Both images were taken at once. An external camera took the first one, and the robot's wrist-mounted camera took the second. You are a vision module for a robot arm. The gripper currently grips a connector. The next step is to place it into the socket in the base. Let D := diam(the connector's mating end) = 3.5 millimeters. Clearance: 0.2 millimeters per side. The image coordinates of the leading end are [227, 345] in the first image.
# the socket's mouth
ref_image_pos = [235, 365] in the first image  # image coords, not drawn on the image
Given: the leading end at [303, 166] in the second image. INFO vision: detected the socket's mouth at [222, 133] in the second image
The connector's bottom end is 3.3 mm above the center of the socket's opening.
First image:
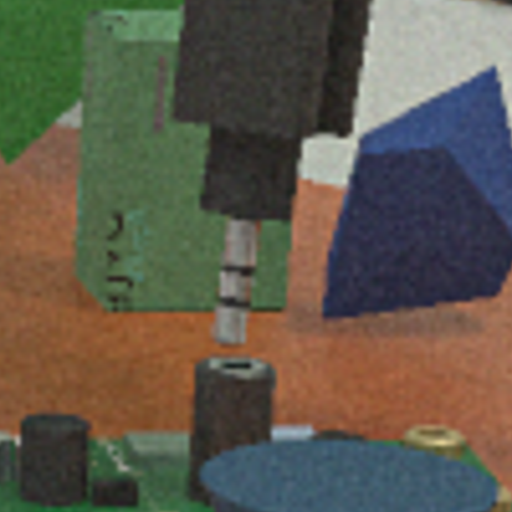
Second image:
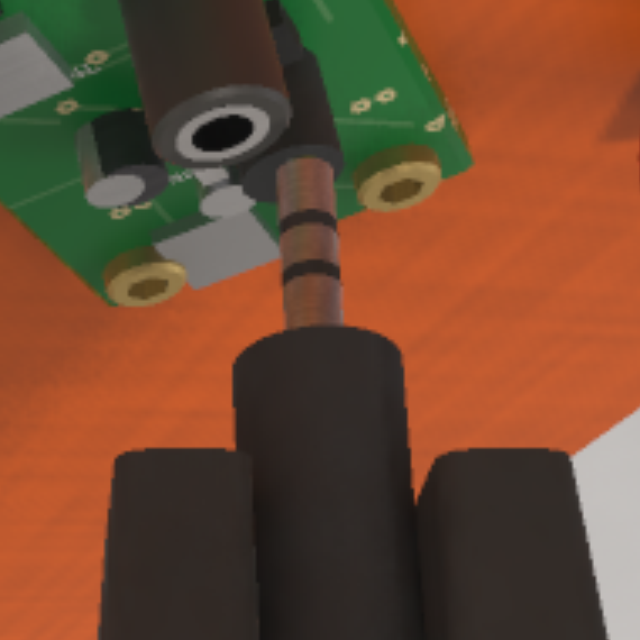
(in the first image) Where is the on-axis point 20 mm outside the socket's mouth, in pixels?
[247, 183]
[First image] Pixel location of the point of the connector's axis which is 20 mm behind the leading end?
[253, 158]
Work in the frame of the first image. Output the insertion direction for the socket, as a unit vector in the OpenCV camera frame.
[-0.04, 0.94, 0.33]
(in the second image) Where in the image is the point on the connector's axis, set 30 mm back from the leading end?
[332, 618]
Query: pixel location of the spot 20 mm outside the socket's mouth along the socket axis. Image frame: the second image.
[293, 420]
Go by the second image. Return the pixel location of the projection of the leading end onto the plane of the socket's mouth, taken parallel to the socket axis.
[292, 121]
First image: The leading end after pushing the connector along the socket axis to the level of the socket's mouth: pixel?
[225, 374]
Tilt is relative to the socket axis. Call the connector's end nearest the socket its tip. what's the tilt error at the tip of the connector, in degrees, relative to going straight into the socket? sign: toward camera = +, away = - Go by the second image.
-4.2°
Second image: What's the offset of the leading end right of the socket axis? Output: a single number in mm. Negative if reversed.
4
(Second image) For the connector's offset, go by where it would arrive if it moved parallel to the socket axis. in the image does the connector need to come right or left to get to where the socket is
left
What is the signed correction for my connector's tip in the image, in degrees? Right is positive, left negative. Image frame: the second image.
-9.2°
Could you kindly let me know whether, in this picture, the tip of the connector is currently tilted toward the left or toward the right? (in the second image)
The tip is tilted toward the right.
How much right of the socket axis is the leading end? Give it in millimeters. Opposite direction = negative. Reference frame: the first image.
-1
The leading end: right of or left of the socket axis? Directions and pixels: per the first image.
Left
